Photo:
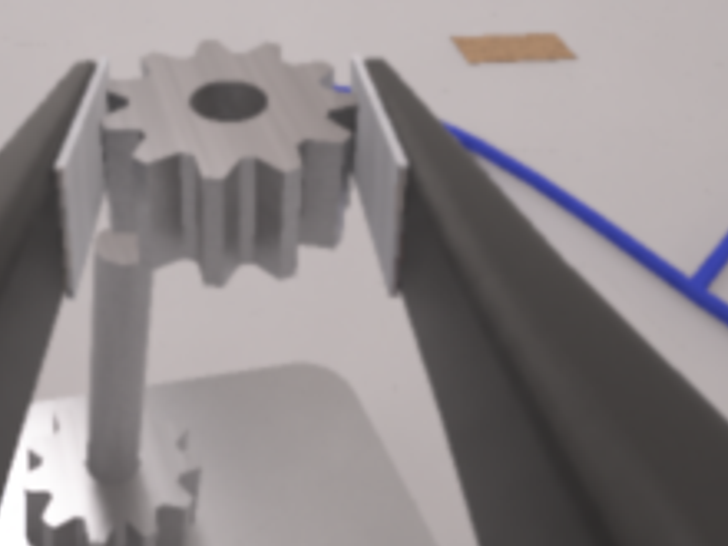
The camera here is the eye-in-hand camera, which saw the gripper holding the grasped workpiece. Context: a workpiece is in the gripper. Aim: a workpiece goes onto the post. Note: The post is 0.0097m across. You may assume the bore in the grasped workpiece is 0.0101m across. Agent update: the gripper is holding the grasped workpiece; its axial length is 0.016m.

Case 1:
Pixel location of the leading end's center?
(228,203)

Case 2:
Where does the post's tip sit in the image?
(125,244)

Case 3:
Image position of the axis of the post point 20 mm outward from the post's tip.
(131,135)

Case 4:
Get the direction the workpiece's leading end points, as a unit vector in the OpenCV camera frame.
[0.01, 0.83, 0.55]

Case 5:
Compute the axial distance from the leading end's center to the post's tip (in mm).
17

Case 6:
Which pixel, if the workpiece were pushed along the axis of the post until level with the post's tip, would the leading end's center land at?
(216,300)

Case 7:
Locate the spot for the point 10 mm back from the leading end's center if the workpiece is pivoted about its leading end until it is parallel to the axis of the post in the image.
(236,141)

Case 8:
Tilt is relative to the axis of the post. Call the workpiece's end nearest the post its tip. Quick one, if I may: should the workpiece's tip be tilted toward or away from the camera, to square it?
Toward

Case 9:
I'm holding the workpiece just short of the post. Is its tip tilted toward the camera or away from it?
Away from the camera.

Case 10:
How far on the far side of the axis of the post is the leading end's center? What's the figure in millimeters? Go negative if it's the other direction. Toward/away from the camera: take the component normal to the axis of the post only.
-11

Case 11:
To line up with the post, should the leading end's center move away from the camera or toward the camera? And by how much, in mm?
11 mm away

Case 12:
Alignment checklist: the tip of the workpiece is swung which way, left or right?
right

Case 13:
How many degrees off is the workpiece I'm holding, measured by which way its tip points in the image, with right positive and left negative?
6°
